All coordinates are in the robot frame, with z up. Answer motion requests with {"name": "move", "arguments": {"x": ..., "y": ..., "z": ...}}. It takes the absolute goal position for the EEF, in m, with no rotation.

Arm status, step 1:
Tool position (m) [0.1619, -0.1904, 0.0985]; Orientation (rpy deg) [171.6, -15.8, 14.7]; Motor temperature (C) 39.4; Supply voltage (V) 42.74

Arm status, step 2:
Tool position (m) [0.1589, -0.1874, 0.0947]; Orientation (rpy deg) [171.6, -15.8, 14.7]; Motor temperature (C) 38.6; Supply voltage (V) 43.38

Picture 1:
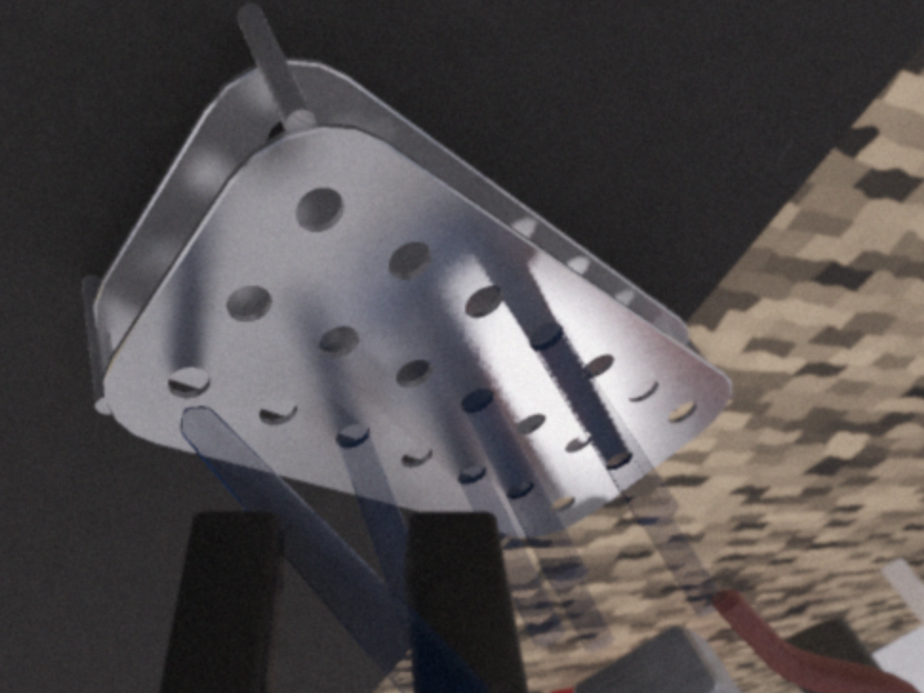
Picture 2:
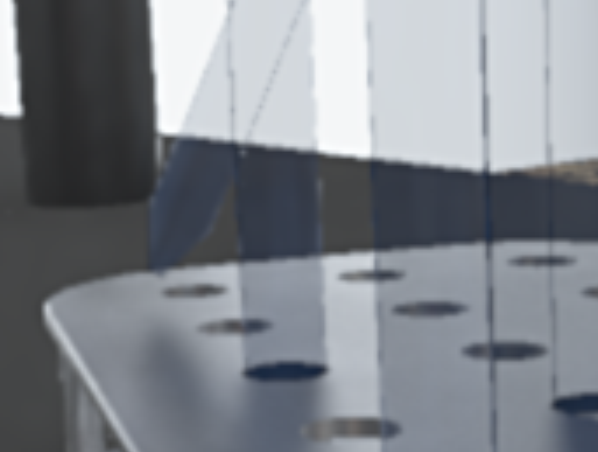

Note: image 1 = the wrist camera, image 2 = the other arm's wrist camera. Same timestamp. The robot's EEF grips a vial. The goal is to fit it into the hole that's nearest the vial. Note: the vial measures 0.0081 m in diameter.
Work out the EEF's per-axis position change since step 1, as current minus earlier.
[-0.0030, 0.0030, -0.0038]
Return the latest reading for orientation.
[171.6, -15.8, 14.7]
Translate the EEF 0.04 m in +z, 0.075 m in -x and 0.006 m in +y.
{"name": "move", "arguments": {"x": 0.0839, "y": -0.1814, "z": 0.1347}}
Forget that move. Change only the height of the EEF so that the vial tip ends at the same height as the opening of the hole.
{"name": "move", "arguments": {"x": 0.1589, "y": -0.1874, "z": 0.0919}}
